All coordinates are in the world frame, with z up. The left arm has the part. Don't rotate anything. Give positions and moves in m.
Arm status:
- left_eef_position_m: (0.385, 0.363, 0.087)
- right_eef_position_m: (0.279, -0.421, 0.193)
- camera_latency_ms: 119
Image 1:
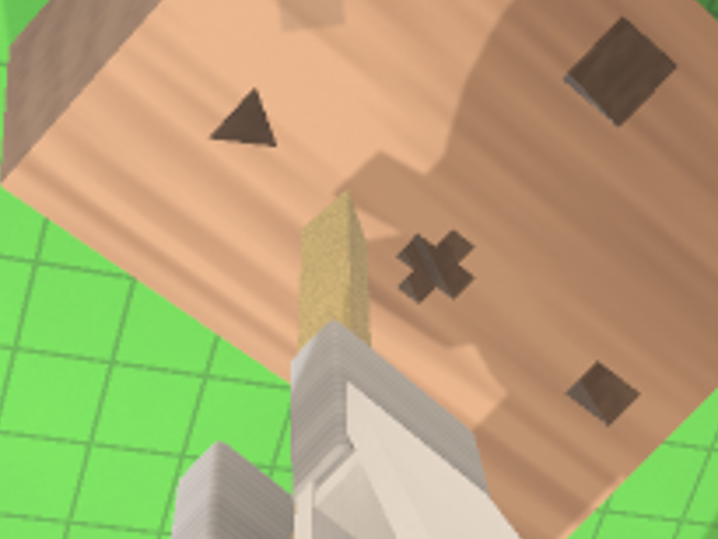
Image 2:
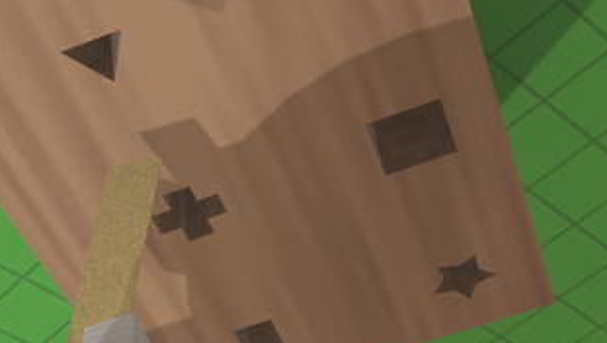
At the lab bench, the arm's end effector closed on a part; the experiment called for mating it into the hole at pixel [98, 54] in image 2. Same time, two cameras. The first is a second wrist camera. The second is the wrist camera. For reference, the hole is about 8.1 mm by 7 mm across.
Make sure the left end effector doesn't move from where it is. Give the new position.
(0.385, 0.363, 0.087)
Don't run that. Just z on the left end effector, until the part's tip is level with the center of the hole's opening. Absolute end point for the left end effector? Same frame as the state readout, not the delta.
(0.385, 0.363, 0.076)
